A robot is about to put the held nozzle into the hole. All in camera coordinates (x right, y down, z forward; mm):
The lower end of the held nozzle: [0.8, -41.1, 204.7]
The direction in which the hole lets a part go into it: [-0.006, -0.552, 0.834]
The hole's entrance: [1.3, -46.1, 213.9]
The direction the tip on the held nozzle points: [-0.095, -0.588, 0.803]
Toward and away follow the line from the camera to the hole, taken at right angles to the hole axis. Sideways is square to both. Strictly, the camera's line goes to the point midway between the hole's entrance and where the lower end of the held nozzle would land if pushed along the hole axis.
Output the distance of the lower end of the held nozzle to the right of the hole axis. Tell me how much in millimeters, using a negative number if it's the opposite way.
-0.6

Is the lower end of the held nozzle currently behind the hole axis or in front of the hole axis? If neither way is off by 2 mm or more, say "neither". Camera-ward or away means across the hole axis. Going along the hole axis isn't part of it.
neither

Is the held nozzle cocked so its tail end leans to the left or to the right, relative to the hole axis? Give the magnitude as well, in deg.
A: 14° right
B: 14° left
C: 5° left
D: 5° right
D

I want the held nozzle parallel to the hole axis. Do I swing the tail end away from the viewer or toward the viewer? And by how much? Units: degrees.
Toward, 3°
